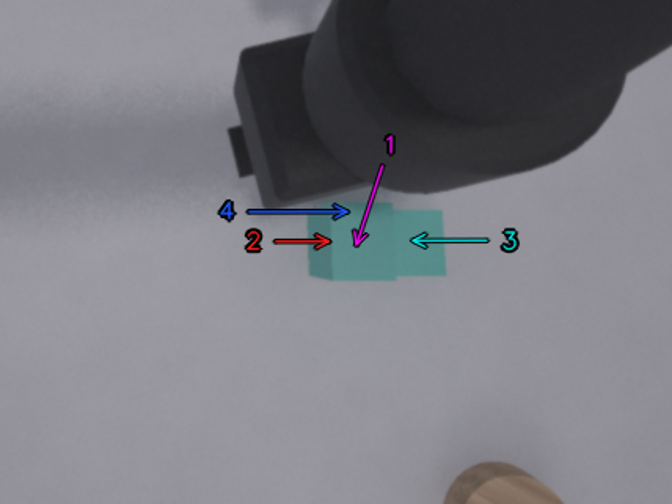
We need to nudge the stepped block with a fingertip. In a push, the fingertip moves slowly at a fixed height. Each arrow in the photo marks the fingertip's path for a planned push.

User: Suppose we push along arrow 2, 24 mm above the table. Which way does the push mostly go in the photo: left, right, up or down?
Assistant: right

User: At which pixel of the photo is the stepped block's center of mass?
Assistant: (359, 242)

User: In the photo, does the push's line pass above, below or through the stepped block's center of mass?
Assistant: Through it

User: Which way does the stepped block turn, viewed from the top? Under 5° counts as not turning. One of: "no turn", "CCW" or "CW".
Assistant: no turn
